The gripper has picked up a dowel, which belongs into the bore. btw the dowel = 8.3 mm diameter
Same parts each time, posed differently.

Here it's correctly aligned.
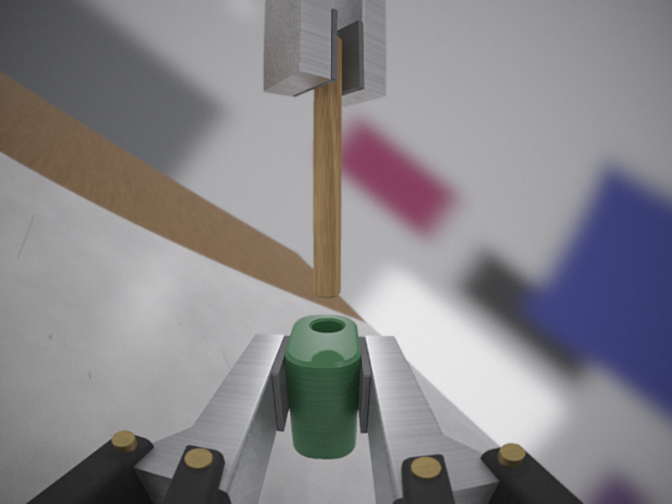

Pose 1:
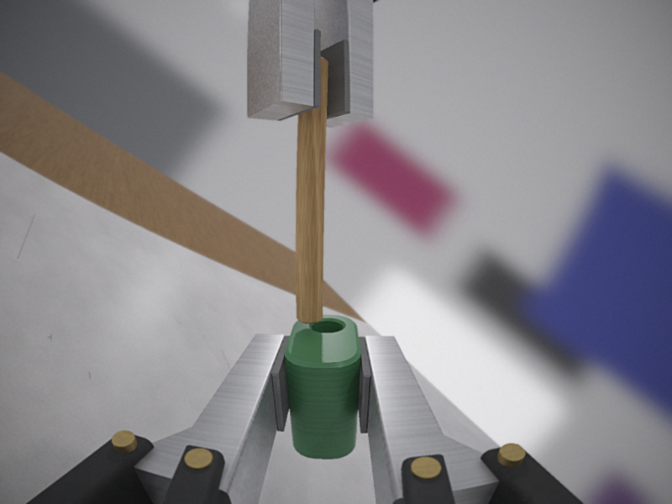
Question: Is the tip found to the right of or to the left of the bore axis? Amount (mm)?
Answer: 5.6 mm left

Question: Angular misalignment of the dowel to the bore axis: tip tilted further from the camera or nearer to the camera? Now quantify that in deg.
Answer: 0°
